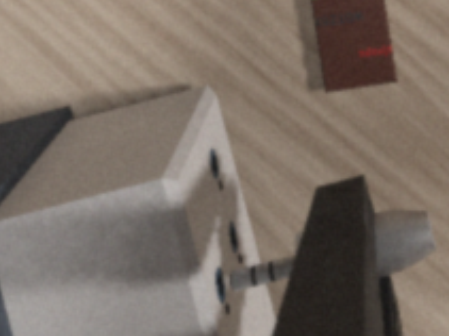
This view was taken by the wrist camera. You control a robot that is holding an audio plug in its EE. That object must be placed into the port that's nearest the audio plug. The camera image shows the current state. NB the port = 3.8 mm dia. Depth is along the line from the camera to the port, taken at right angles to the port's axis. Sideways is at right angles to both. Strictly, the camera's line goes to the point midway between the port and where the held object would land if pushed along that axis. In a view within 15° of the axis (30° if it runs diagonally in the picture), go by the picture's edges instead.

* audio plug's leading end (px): (231, 281)
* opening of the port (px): (220, 285)
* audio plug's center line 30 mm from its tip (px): (382, 243)
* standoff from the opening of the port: 2 mm
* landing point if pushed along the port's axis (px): (220, 284)
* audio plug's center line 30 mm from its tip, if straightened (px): (382, 242)
